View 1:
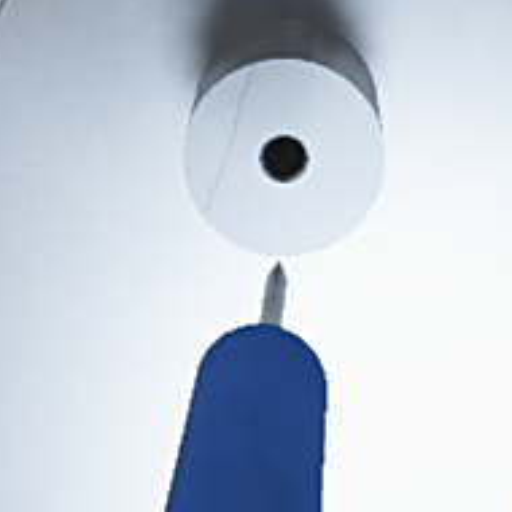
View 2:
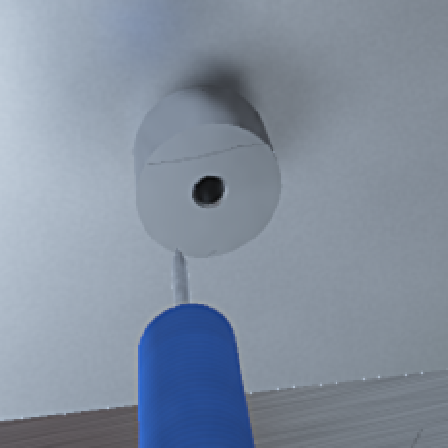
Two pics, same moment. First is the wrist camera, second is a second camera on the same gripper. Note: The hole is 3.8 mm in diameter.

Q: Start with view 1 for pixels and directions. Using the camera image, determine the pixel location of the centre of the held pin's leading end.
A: (279, 260)
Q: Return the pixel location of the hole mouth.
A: (284, 158)
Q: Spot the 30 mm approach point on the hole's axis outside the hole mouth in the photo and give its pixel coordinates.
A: (271, 383)
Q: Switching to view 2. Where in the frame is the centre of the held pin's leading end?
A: (177, 249)
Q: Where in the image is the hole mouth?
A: (209, 191)
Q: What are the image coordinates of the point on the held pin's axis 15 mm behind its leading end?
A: (186, 344)
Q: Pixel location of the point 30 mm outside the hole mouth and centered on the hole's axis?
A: (251, 388)
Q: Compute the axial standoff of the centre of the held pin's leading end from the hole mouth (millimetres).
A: 7.6
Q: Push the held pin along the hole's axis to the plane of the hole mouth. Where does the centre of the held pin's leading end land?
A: (172, 209)
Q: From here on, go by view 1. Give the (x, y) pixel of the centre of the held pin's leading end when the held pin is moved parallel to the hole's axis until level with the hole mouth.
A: (282, 213)
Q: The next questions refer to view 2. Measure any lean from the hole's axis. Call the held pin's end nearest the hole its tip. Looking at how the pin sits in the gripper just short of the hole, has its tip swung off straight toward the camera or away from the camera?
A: Its tip has swung 3° away from the camera.
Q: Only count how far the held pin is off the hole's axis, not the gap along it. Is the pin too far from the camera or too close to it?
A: Too far from the camera, by 1.2 mm.
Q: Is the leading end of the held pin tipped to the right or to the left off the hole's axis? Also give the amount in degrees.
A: 1° right
